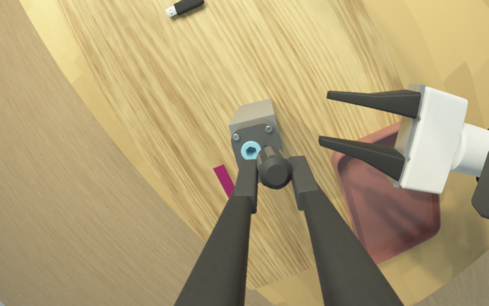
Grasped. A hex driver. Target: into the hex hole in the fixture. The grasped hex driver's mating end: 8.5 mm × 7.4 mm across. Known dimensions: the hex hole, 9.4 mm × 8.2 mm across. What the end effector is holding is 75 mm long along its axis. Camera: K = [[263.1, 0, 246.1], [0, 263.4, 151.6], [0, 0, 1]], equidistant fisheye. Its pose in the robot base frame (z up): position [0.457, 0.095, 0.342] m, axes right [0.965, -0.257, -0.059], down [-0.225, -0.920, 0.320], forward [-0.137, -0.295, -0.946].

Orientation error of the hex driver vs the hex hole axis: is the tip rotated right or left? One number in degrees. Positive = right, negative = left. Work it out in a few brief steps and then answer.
Tip at [265, 150]
50 mm back along its center line: [271, 163]
If it were straight, that would be at [266, 177]
The difference has a component of 4.3 px right
At about 1.76 px/mm, that's 4.3 / 1.76 = 2.4 mm
Its tail end leans asin(2.4 / 50) = 3° that way, so its tip points left
Answer: -3
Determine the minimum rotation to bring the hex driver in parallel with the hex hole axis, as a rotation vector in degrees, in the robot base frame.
[8, -5, 0]
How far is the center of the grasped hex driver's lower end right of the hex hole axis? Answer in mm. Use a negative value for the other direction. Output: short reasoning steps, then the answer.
Tip at [265, 150], hex hole at [251, 151]
Gap along the axis ≈ 6.9 mm
Pushed straight in, it lands at [265, 147]
Its miss has a component of 14.3 px right
Scale that way ≈ 1.29 px/mm
Offset = 14.3 / 1.29 = 11.1 mm
Answer: 11.1
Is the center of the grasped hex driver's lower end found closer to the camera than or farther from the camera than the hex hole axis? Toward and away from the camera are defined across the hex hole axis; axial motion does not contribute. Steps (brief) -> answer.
Tip at [265, 150], hex hole at [251, 151]
Gap along the axis ≈ 6.9 mm
Pushed straight in, it lands at [265, 147]
Its miss has a component of 5.0 px closer to the camera
Scale that way ≈ 1.22 px/mm
Offset = 5.0 / 1.22 = 4.1 mm
Answer: closer
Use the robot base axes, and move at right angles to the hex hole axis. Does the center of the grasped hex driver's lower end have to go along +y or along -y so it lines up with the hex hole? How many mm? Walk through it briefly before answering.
Move right ≈ -11.1 mm, along [0.96, -0.29, 0.00]
Move farther from the camera ≈ 4.1 mm, along [-0.29, -0.96, 0.00]
y: -11.1 × -0.29 + 4.1 × -0.96 = -0.7 mm
Answer: 0.7 mm -y
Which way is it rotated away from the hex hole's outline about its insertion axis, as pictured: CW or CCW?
CW
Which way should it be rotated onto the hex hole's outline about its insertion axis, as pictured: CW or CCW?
CCW
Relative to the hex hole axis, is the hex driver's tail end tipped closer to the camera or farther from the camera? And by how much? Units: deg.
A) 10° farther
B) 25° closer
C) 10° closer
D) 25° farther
C
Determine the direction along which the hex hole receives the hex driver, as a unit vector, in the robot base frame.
[0.00, 0.00, -1.00]
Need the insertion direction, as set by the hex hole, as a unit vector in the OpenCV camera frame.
[0.06, -0.32, 0.95]
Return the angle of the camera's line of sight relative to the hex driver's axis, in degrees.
10
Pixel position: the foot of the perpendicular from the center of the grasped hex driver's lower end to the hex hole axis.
[250, 154]
